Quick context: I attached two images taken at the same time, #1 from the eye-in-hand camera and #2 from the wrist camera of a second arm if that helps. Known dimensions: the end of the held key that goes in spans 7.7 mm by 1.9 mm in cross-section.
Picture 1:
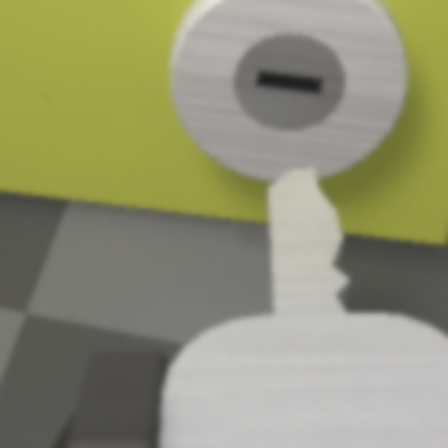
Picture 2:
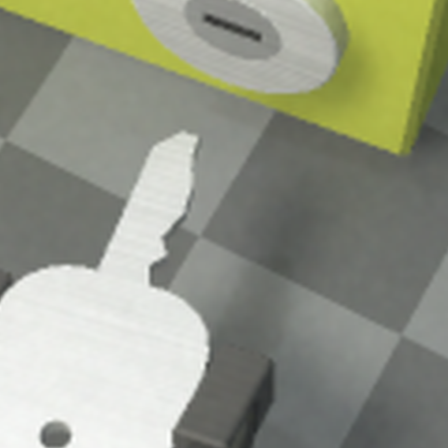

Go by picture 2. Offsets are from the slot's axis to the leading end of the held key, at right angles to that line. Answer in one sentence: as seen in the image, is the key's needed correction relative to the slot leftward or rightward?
Its needed correction is leftward.
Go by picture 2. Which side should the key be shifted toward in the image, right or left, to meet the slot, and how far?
Left, 1 mm
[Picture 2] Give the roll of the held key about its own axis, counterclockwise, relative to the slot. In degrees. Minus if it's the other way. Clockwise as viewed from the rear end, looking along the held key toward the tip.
9
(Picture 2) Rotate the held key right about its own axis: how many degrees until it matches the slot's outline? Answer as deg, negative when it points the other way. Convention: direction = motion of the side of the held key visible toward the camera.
9
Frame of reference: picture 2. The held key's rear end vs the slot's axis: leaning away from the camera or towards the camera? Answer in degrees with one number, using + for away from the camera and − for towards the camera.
0
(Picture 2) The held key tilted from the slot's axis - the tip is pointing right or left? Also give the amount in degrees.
left, 1°
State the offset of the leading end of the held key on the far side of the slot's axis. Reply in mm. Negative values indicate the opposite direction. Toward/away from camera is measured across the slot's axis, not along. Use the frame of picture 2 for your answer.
0
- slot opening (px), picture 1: (289, 82)
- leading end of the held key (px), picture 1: (303, 176)
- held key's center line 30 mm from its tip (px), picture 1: (321, 395)
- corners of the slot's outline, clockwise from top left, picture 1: (258, 70), (323, 78), (320, 94), (255, 86)
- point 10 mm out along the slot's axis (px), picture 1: (291, 131)
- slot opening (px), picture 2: (232, 27)
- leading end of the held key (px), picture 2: (191, 138)
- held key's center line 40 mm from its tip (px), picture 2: (70, 410)
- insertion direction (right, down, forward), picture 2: [0.39, -0.83, 0.39]
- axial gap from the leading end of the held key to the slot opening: 17 mm
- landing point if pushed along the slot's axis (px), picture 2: (241, 32)
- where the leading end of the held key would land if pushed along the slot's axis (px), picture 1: (298, 87)
